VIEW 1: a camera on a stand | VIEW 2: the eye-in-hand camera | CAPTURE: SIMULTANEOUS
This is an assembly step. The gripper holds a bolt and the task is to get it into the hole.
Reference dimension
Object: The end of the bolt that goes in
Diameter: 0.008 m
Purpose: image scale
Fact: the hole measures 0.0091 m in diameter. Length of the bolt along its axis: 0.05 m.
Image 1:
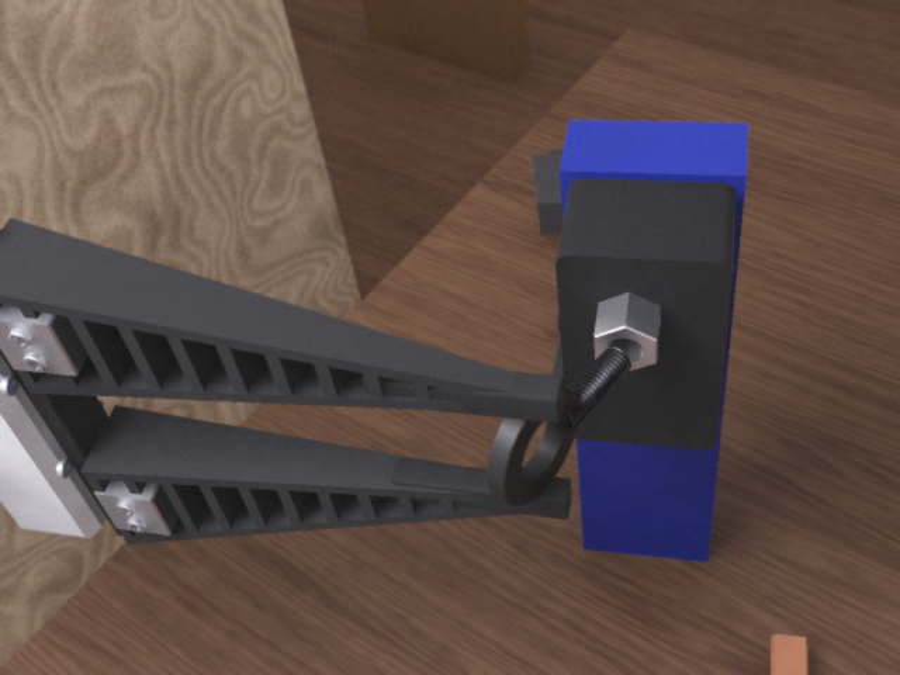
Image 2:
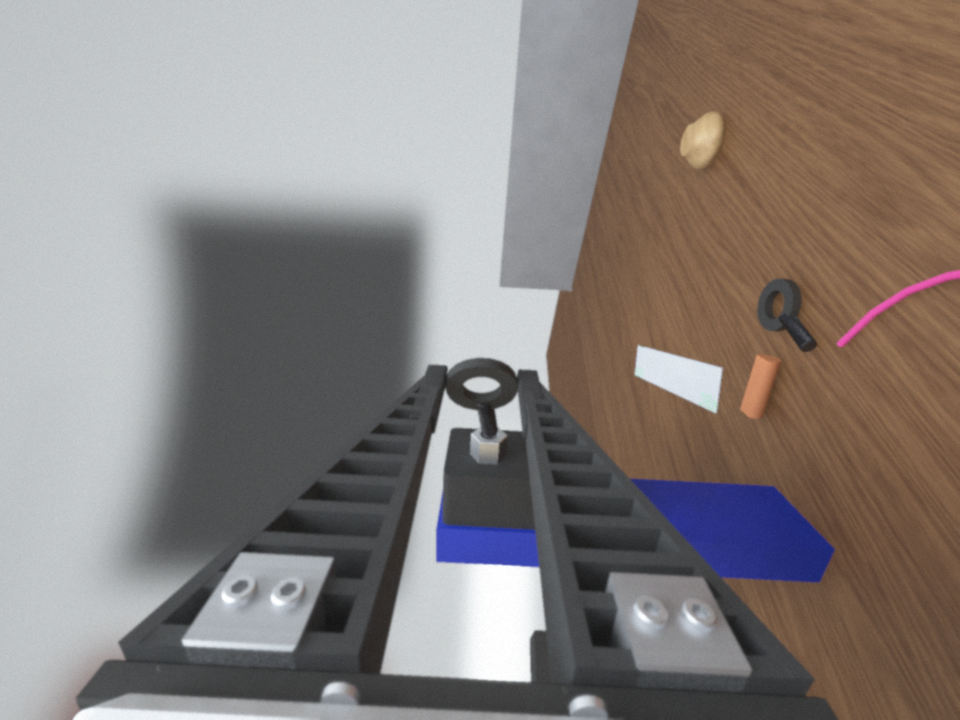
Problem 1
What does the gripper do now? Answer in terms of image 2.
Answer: Tilt the bolt's rear end 8° right and 28° to the far side, pivoting on its tip. Shift the bolt 1.5 mm to the far side. Then slide it straight in.
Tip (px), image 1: (618, 359)
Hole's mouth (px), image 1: (625, 350)
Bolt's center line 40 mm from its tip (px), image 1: (522, 456)
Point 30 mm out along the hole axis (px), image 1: (614, 449)
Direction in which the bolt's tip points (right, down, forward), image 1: [0.63, -0.53, 0.56]
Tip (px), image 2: (489, 430)
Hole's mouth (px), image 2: (489, 434)
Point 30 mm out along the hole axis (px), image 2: (493, 377)
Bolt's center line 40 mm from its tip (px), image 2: (480, 377)
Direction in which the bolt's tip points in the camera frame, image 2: [0.11, 0.65, 0.75]
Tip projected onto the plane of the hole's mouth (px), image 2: (489, 435)
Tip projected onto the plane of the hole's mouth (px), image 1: (619, 350)
